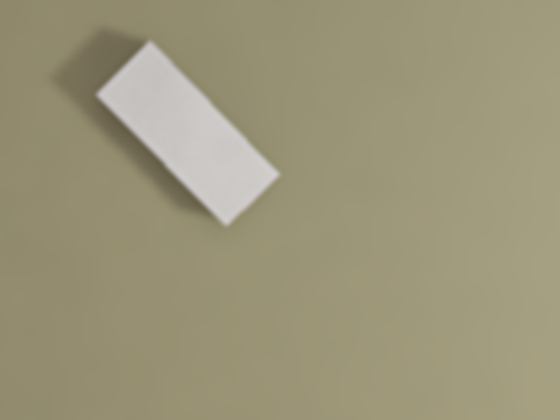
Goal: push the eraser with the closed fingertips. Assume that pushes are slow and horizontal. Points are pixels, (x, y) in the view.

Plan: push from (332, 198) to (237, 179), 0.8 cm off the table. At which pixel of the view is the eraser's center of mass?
(187, 133)

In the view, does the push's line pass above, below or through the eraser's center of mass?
Below it

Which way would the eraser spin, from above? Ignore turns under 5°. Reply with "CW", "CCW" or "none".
CW
